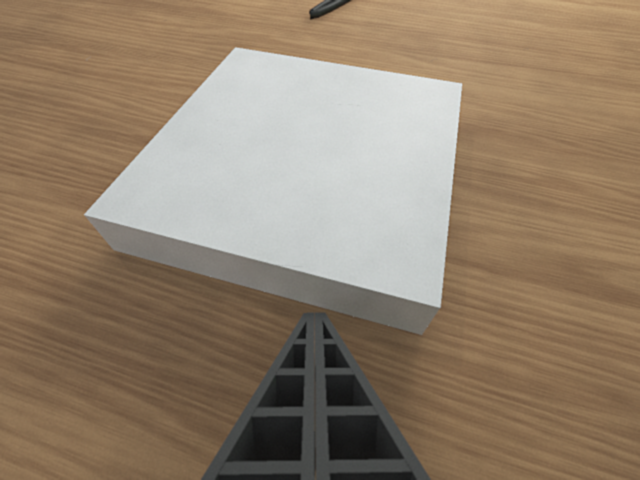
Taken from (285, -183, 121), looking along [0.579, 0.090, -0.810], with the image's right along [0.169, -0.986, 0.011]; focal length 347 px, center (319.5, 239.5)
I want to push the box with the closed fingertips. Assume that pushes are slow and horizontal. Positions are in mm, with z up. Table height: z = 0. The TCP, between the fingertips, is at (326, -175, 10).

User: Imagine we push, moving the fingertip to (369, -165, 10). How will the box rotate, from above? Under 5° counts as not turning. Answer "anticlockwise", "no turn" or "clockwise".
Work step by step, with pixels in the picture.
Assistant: The push goes from (314, 334) to (309, 229).
In the picture, it goes mostly up.
The center of mass is at (306, 157).
The push's line passes through the center of mass.
Pushing up, through the center of mass, slides it with almost no turn.
Answer: no turn
